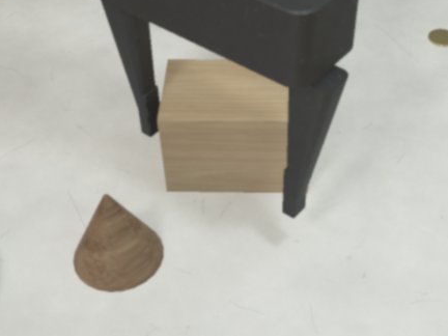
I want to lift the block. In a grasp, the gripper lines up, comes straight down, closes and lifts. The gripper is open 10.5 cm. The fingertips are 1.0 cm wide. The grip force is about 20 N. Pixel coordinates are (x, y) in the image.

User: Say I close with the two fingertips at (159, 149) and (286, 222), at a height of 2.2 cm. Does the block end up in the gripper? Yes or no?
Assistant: No
